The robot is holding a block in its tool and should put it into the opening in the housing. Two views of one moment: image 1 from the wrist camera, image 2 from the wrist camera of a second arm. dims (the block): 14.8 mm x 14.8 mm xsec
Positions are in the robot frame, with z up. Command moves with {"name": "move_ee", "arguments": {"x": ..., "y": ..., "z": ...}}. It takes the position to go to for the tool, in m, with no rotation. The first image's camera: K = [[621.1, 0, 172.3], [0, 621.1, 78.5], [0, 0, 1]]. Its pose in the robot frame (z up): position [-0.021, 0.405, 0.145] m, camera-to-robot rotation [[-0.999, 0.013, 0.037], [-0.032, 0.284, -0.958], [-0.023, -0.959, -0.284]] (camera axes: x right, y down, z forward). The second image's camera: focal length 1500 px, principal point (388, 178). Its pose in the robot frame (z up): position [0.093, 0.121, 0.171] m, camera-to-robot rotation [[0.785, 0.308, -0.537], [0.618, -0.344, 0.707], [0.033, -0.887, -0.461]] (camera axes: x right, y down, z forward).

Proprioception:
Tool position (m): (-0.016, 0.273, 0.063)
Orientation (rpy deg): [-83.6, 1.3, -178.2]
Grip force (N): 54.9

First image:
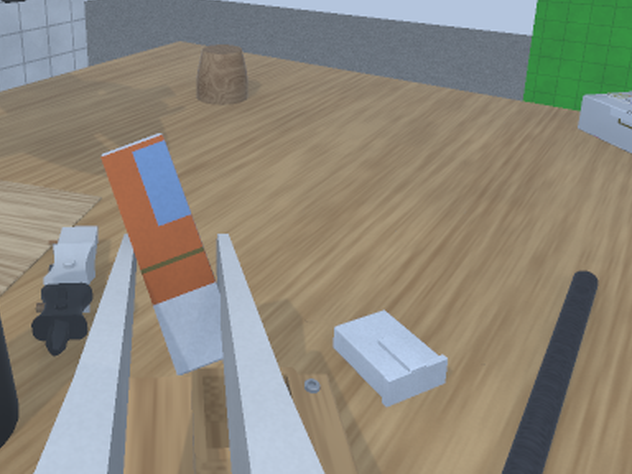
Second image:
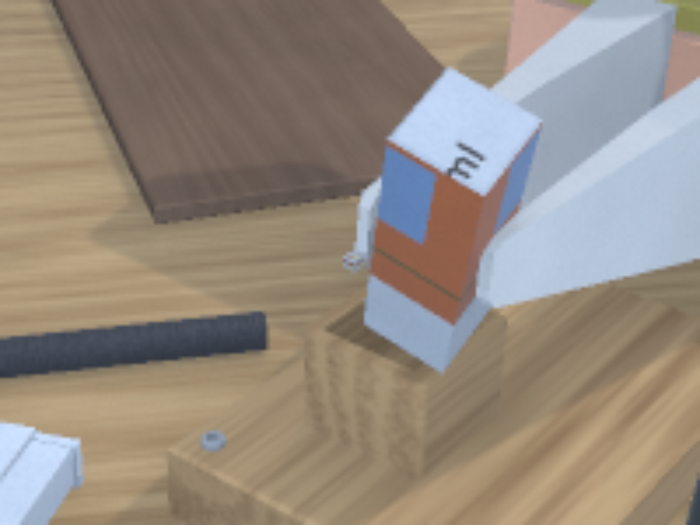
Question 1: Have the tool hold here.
{"name": "move_ee", "arguments": {"x": -0.016, "y": 0.273, "z": 0.063}}
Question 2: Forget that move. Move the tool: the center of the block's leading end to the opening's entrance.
{"name": "move_ee", "arguments": {"x": -0.025, "y": 0.280, "z": 0.054}}
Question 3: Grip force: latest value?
54.9 N
